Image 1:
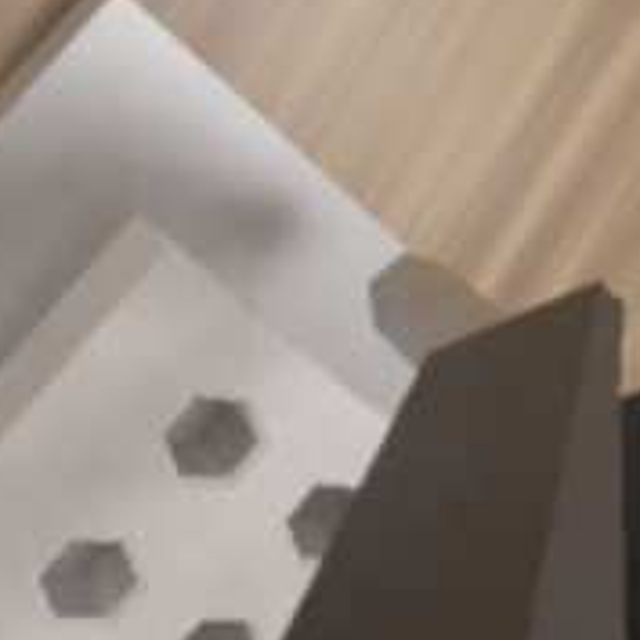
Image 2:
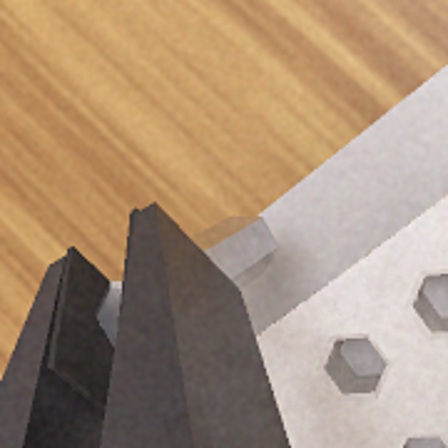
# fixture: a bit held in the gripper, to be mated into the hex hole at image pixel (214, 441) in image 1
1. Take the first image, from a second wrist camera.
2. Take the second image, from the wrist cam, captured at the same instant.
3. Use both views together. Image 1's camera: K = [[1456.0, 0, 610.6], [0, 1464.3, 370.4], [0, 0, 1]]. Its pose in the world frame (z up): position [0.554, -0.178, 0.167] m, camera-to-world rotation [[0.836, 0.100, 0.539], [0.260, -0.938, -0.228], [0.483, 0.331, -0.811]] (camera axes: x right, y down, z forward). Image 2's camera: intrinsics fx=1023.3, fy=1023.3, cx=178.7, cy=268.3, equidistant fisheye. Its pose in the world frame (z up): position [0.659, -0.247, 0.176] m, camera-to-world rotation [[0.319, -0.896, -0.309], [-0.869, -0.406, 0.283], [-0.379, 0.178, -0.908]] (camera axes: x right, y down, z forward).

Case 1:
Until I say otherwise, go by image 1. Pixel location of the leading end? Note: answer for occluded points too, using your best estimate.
[408, 294]
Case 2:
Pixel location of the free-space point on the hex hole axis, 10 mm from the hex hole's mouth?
[239, 477]
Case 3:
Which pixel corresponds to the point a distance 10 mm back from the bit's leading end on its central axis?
[440, 323]
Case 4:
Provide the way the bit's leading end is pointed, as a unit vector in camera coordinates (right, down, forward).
[-0.43, -0.33, 0.84]
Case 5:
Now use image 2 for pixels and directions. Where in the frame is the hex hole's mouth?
[353, 367]
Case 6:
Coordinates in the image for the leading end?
[248, 243]
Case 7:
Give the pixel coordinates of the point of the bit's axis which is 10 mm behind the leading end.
[226, 257]
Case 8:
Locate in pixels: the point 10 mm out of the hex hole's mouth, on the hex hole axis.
[339, 385]
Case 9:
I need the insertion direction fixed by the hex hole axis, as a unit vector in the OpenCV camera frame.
[0.38, -0.18, 0.91]
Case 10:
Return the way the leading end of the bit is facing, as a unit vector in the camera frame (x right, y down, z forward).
[0.39, -0.23, 0.89]
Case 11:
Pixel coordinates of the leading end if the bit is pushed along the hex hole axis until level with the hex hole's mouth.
[266, 234]
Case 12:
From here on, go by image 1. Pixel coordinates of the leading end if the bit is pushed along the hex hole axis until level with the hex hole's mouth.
[378, 271]
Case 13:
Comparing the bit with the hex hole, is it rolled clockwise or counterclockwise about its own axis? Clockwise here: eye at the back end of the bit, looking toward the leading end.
Clockwise
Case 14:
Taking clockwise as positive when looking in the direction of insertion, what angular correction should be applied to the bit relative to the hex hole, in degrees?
-9°
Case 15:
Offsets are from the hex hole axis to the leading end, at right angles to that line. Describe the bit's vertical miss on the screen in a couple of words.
Too far up
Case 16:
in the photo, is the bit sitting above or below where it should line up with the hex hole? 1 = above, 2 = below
1
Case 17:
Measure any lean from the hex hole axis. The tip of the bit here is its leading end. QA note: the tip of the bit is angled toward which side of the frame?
Right
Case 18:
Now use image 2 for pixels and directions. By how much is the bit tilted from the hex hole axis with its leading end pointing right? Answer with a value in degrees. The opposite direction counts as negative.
+1
